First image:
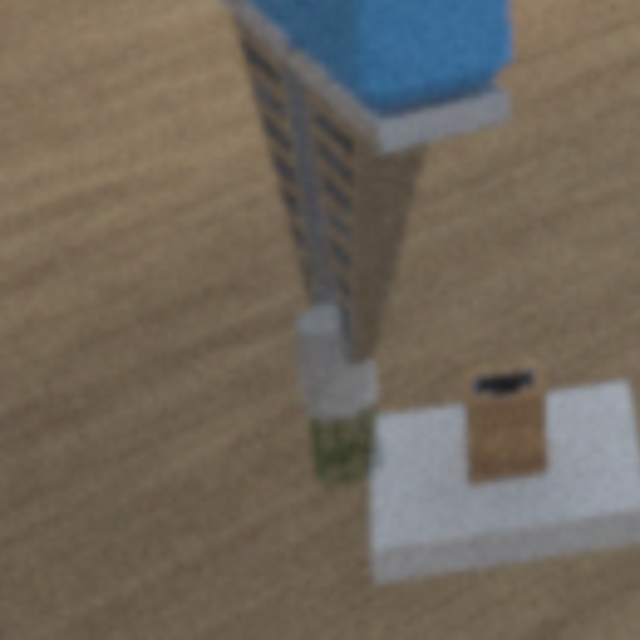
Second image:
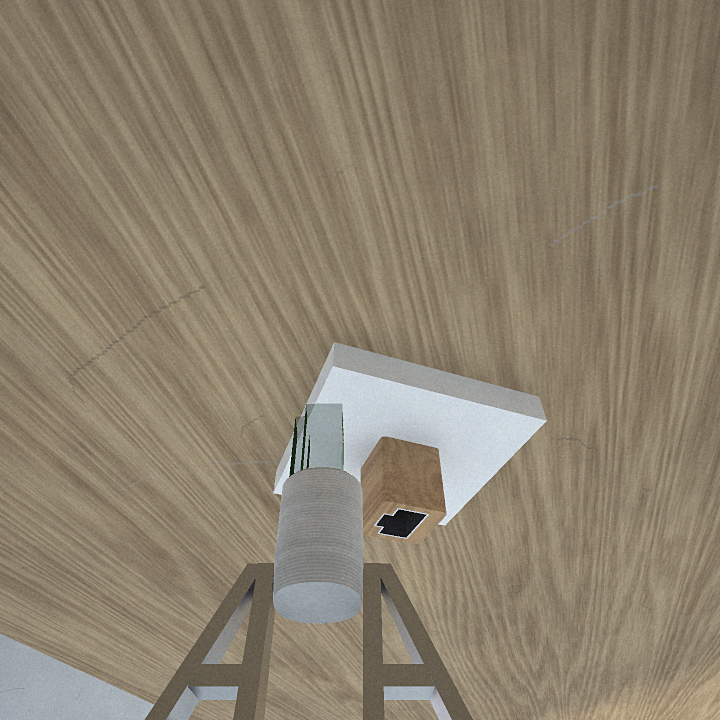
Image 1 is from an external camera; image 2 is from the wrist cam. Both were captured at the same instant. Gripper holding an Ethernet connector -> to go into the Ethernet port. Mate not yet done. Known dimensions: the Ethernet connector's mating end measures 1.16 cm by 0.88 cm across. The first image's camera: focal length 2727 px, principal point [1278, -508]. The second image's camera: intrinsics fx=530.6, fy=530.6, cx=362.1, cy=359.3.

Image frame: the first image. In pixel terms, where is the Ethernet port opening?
[503, 382]
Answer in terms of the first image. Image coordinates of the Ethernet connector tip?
[349, 471]
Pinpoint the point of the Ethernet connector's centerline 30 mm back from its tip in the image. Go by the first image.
[332, 335]
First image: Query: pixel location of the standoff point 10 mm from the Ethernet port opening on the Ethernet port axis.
[501, 339]
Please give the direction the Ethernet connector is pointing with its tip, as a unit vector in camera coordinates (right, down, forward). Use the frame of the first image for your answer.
[0.04, 0.98, 0.20]
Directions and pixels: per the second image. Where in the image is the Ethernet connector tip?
[325, 424]
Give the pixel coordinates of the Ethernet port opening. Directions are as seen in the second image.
[402, 523]
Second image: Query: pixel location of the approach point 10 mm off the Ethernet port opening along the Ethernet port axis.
[404, 564]
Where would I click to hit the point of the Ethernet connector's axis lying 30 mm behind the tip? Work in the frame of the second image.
[318, 577]
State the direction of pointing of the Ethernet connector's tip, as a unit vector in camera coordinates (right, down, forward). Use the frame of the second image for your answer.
[-0.02, -0.66, 0.75]
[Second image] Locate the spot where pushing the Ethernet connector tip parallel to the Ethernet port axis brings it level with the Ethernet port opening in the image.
[325, 421]
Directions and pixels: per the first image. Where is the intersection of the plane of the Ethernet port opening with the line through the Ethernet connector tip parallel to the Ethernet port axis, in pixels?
[350, 473]
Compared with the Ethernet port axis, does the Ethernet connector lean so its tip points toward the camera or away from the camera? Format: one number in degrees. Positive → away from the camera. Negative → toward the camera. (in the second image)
3
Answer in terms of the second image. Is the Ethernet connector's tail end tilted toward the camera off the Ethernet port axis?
yes
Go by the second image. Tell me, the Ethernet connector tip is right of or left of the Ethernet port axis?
left
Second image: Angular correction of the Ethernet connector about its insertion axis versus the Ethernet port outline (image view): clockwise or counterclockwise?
clockwise
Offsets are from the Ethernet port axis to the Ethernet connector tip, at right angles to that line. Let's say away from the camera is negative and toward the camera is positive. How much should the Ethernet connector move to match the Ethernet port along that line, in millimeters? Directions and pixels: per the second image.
-39 mm
